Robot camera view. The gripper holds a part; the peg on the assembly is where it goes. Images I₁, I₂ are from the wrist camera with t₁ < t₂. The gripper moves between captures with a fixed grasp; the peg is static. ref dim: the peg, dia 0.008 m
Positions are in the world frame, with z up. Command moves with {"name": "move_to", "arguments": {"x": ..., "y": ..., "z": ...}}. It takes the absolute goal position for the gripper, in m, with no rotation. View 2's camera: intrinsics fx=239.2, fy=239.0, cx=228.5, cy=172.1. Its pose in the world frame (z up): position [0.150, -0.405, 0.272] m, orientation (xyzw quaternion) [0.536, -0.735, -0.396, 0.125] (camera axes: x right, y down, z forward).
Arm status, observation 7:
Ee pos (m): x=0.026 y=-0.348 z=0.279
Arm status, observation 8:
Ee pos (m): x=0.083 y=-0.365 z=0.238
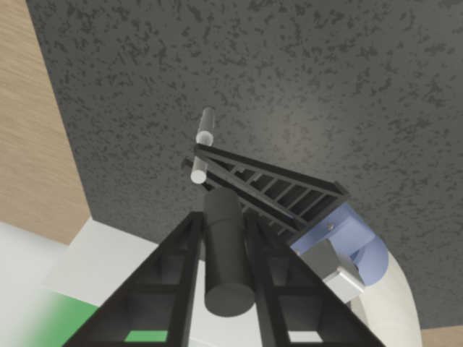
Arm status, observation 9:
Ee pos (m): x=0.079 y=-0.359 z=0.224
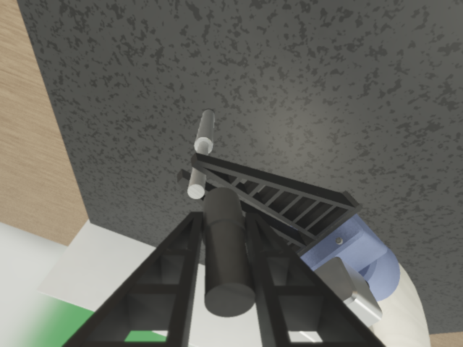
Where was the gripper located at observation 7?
x=0.026 y=-0.348 z=0.279
